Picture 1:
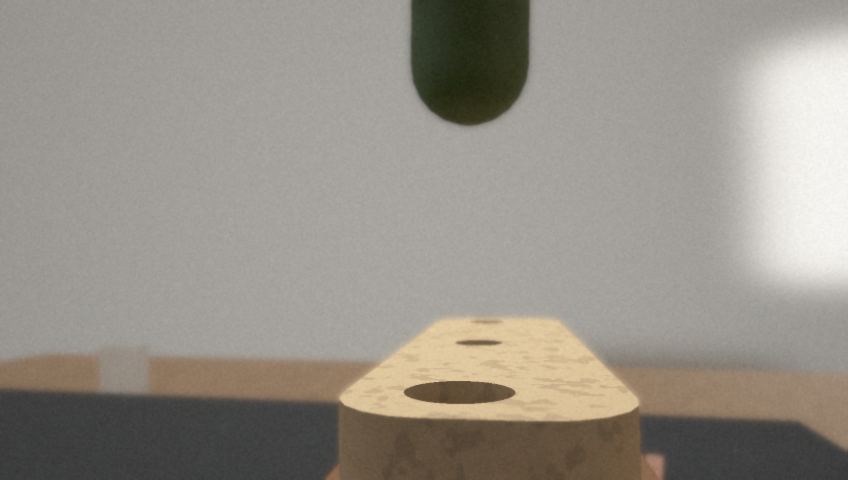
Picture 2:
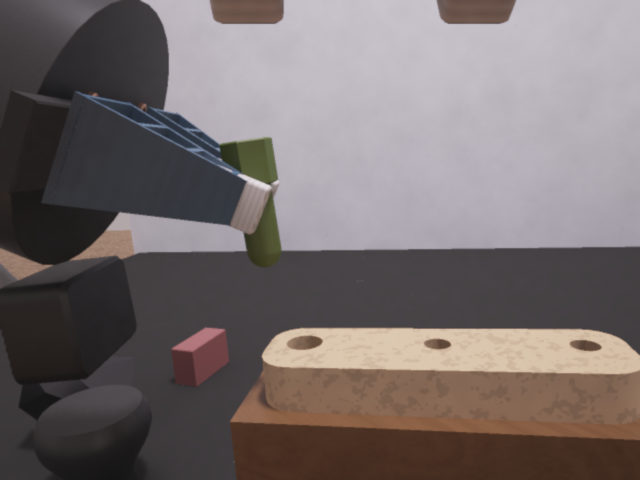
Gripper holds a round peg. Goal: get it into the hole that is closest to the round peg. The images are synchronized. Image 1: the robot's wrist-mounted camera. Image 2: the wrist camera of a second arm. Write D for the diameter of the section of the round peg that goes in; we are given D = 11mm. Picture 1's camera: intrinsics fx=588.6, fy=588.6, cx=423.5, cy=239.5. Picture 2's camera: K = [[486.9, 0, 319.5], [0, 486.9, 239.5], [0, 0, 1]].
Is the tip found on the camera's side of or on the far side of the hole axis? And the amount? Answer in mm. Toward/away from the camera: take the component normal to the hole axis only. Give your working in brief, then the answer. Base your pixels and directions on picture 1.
Picture 1: tip at x=469, y=124, hole at x=459, y=391
Picture 2: tip at x=267, y=266, hole at x=304, y=342
Let g be the gap along the axis, d the offset away from picture 1's camera, and s the offset to the right in picture 1
s ≈ 1.3 mm
In picture 1 it looks 23.9 mm out along the axis: 0.98 g + 0.2 d = 23.9
In picture 2 it looks -10.0 mm across the axis (right is positive): 0.98 d - 0.18 s = -10.0
Solving: g = 26.4 mm, d = -10.0 mm
So: 10.0 mm to the camera's side
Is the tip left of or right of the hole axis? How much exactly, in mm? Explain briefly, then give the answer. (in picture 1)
Tip at x=469, y=124, hole at x=459, y=391
Gap along the axis ≈ 26.4 mm
Pushed straight in, it lands at x=473, y=414
Its miss has a component of 13.3 px right
Scale that way ≈ 10.18 px/mm
Offset = 13.3 / 10.18 = 1.3 mm
So: 1.3 mm right
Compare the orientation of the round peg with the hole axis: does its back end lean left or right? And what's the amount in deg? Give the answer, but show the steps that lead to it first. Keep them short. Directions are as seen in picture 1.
Tip at x=469, y=124
10 mm back along its center line: x=469, y=15
If it were straight, that would be at x=467, y=18
The difference has a component of 2.2 px right
At about 10.84 px/mm, that's 2.2 / 10.84 = 0.2 mm
Its back end leans asin(0.2 / 10) = 1° that way, so its tip points left
So: 1 deg right
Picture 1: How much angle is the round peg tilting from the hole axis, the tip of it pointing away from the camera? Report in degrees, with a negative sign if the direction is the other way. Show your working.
If it were straight, the round peg would be seen about 104° from end-on
It's seen about 100° from end-on
Its back end leans 104 - 100 = 4° towards the camera, so its tip points away from the camera
So: 4
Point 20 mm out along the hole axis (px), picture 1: x=456, y=205
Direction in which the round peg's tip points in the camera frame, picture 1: [-0.01, 1.00, 0.02]
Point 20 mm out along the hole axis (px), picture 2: x=300, y=283
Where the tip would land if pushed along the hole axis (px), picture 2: x=274, y=344
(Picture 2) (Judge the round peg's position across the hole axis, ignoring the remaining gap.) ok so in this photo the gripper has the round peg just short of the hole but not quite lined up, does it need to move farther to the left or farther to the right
farther to the right
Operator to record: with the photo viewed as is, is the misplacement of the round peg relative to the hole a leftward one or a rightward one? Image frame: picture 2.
Leftward
